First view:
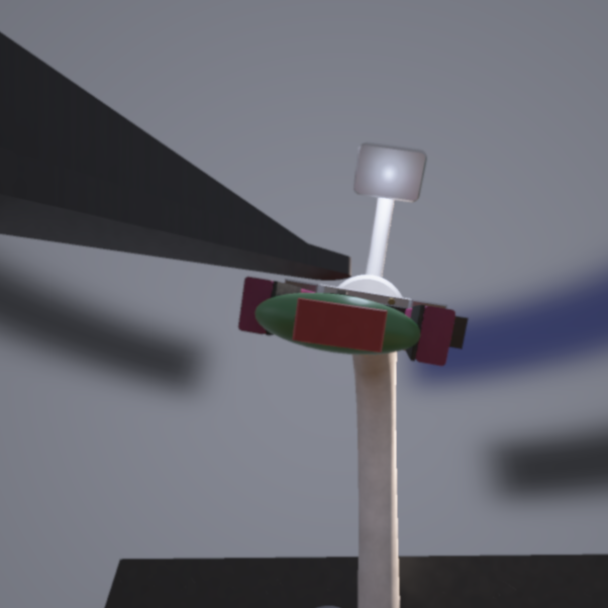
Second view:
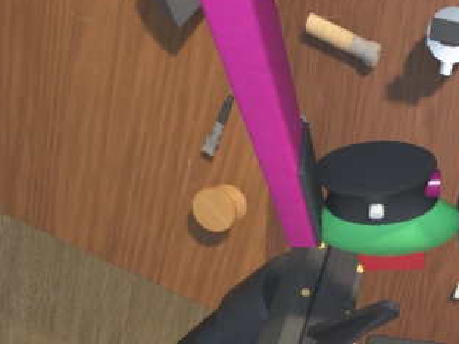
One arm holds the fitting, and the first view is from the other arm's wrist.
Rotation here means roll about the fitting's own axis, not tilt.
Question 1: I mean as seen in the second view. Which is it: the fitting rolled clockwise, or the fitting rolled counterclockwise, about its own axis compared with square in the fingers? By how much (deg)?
clockwise, 2°

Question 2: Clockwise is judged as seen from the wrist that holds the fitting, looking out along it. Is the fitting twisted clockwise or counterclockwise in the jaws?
clockwise

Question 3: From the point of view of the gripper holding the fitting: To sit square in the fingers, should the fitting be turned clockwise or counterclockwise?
counterclockwise

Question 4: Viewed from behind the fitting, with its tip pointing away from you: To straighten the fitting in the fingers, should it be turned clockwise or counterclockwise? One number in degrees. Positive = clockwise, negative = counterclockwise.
-2

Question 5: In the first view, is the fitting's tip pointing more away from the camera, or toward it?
toward
